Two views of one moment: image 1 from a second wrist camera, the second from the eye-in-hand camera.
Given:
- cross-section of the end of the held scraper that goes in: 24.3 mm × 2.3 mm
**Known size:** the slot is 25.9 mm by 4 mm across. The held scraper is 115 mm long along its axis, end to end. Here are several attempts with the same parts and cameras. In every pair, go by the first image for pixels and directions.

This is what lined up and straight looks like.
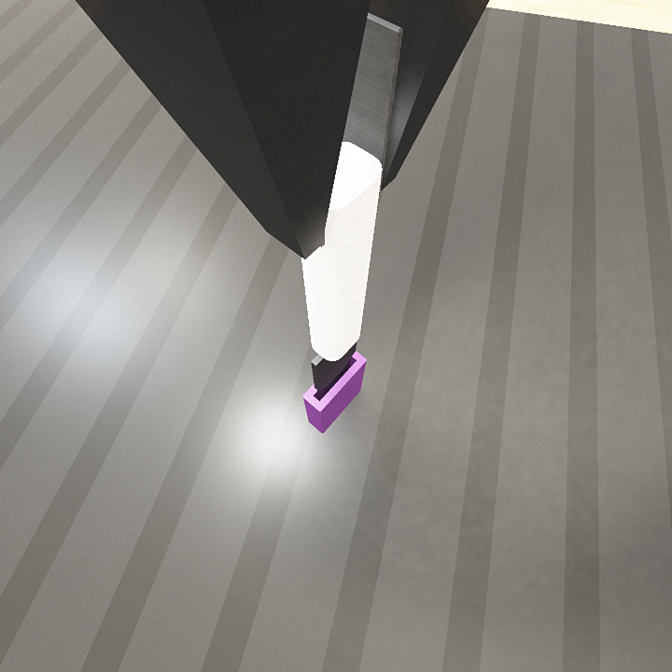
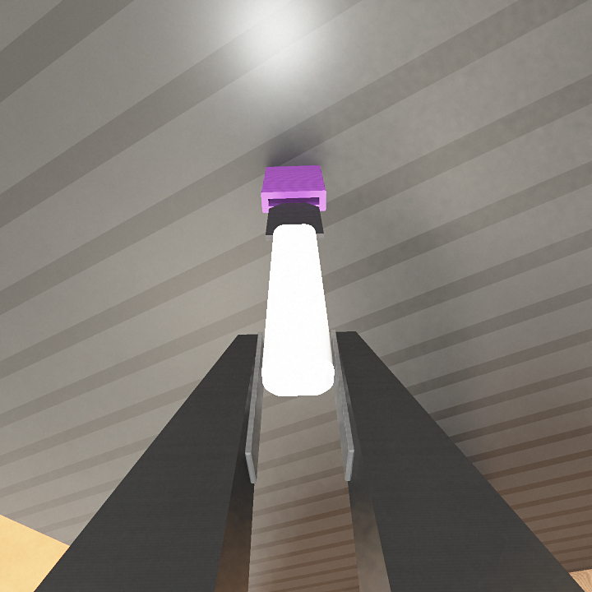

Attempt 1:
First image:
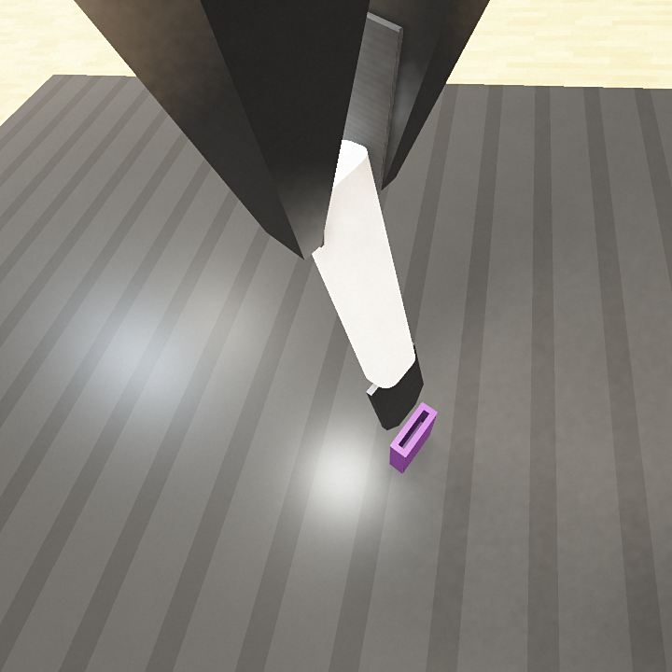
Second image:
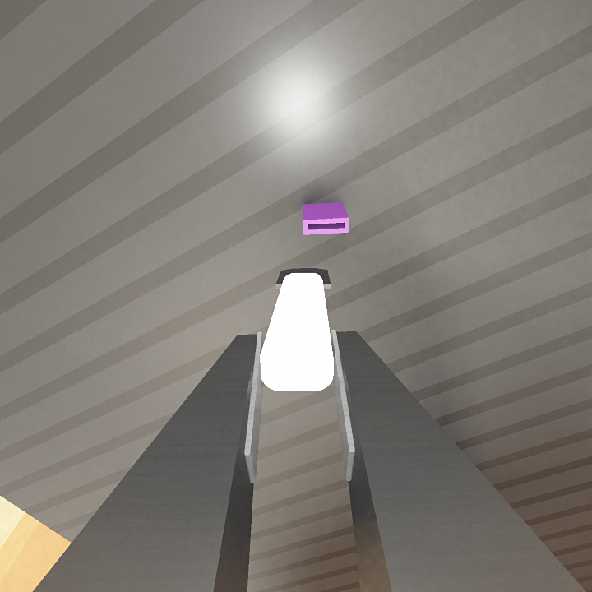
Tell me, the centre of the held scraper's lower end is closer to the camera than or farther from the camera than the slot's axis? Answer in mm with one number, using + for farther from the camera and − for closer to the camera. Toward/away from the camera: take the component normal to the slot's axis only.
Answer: -15.8
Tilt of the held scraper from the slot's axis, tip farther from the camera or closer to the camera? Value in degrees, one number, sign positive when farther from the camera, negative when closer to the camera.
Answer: -4
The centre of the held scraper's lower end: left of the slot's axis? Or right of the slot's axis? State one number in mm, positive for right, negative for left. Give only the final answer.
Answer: -4.8
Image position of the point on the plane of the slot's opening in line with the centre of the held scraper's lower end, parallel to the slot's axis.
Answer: (400, 454)

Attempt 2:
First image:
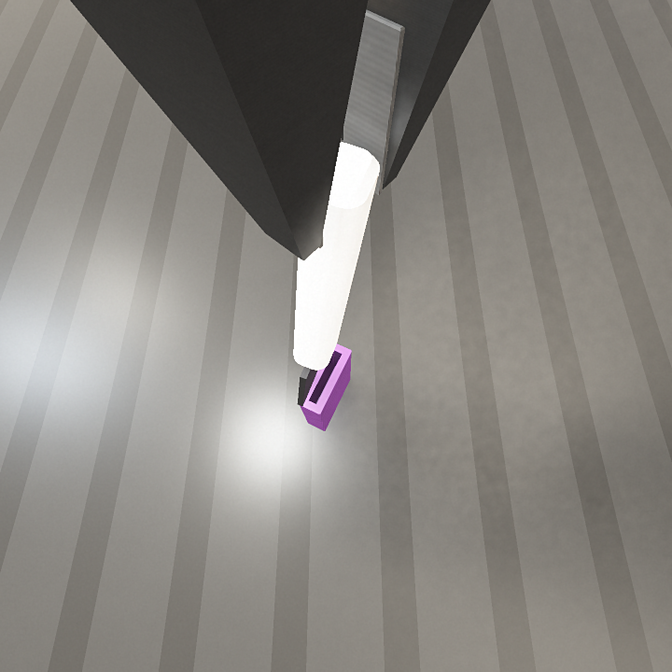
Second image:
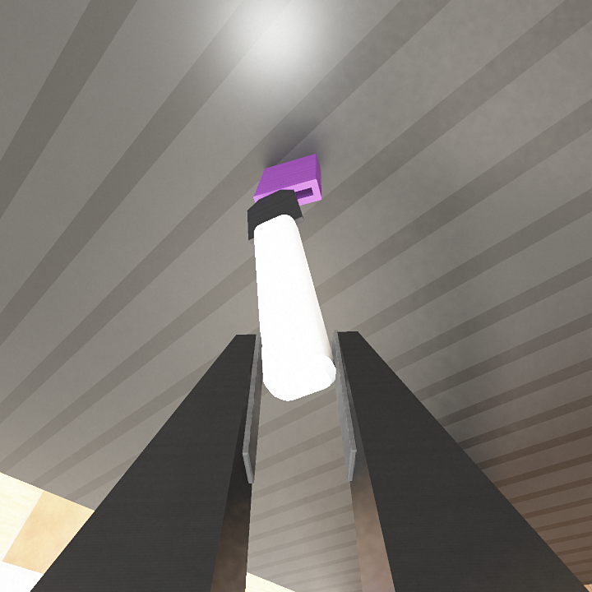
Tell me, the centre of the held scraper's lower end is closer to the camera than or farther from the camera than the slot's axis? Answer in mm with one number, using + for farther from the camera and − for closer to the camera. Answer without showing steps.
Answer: -3.3
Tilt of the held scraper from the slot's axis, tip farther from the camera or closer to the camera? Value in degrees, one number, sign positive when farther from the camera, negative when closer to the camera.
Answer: -4
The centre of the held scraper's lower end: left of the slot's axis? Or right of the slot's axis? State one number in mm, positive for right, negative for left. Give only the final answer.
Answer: -7.9
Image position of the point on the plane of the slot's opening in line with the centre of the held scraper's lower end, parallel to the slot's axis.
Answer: (310, 387)

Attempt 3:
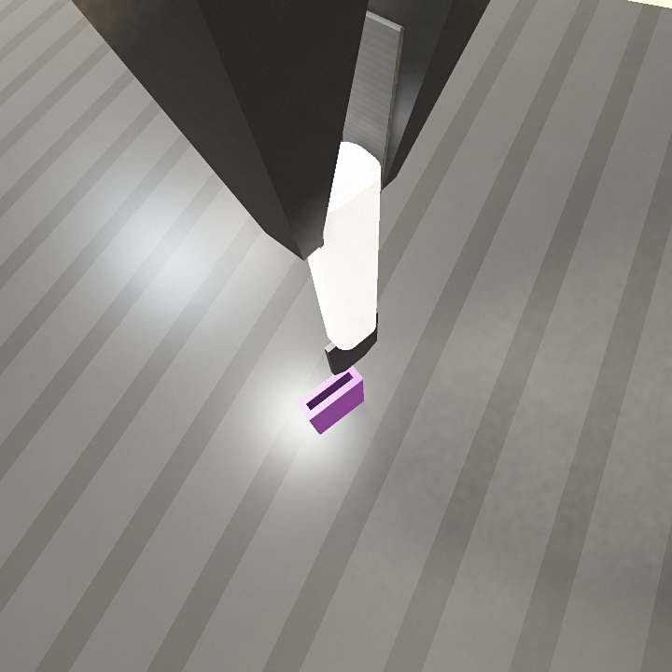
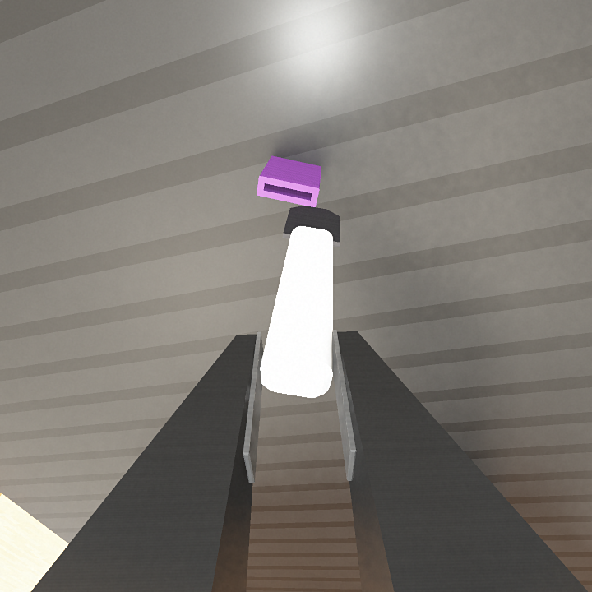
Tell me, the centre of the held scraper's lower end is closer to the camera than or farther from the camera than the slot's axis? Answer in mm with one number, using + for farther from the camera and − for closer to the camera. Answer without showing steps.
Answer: 6.5
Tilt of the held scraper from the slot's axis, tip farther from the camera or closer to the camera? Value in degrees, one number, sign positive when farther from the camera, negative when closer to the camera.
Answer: 0
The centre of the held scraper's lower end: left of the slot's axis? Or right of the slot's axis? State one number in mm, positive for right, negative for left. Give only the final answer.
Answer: 14.3
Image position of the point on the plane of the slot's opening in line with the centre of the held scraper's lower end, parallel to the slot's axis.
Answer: (356, 371)

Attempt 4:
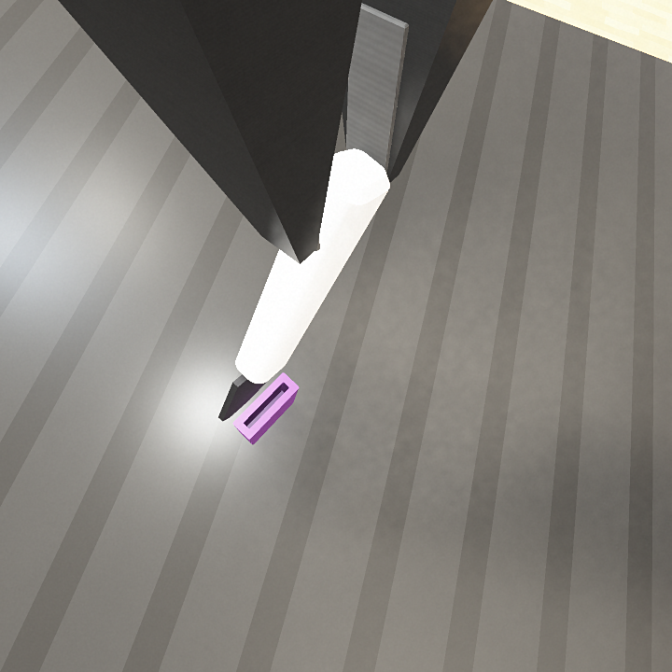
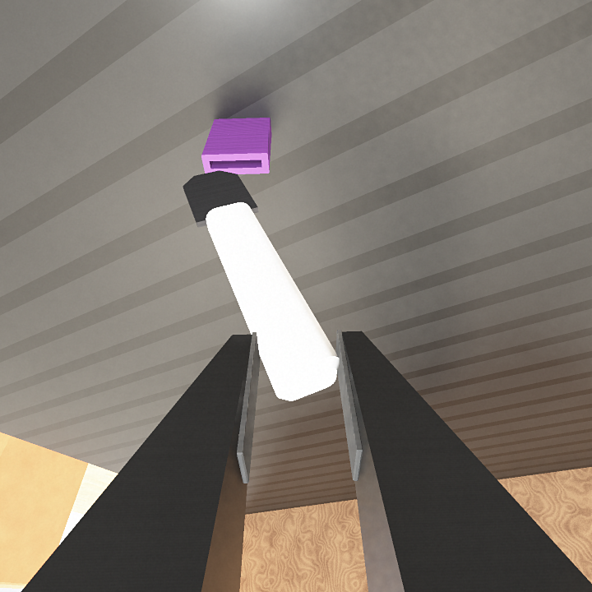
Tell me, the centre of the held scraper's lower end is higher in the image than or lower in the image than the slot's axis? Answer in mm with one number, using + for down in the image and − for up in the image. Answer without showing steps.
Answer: 4.2
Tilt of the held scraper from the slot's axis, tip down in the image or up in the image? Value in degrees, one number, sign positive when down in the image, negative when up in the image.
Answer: 16
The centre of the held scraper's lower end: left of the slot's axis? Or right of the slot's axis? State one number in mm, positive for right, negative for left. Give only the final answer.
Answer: -10.9
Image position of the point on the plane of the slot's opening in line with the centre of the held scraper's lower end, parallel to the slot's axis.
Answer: (241, 413)
